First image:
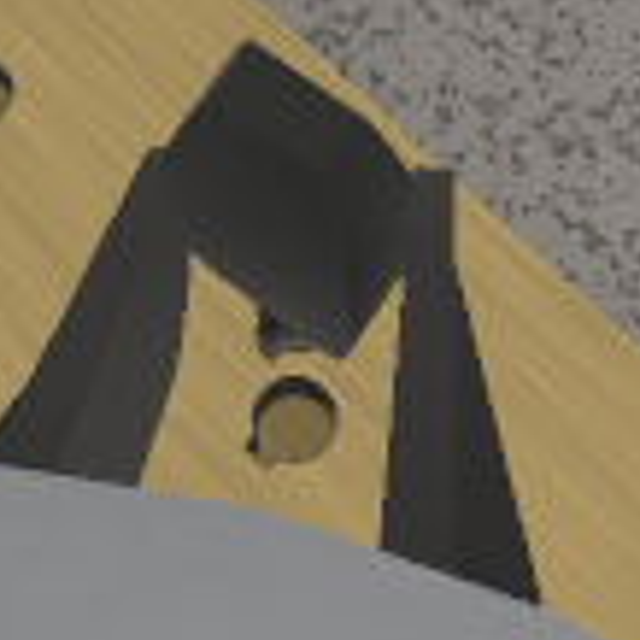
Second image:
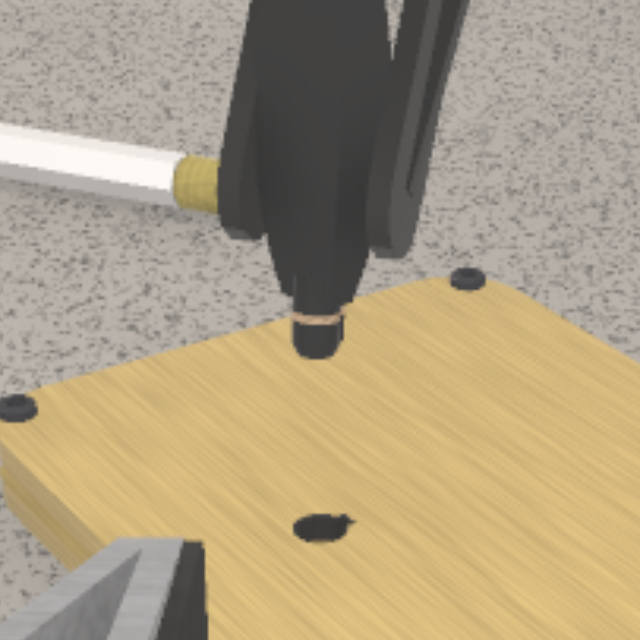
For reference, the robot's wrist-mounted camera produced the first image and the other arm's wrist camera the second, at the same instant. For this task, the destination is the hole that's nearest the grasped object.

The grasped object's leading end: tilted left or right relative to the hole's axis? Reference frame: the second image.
left
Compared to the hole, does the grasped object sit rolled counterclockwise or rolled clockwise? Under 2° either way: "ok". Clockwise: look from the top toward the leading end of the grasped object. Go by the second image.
counterclockwise
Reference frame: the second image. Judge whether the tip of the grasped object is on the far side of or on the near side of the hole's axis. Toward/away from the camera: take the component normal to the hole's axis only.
far side
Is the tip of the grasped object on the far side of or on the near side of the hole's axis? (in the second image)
far side
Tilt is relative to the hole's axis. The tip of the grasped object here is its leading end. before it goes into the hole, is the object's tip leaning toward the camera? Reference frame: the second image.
yes
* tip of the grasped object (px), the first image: (296, 316)
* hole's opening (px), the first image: (294, 418)
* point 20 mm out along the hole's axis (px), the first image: (290, 324)
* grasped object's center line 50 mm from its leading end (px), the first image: (286, 135)
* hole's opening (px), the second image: (320, 528)
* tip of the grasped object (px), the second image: (315, 353)
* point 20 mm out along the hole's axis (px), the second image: (318, 396)
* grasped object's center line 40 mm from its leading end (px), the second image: (322, 34)
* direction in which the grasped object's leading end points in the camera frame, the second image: [-0.05, 0.93, 0.37]
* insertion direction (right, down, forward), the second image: [-0.02, 0.84, 0.53]
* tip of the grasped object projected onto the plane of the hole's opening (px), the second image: (318, 521)
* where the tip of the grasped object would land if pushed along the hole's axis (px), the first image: (301, 437)
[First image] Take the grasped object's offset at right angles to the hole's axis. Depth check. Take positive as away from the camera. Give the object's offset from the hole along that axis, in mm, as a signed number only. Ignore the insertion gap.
-2
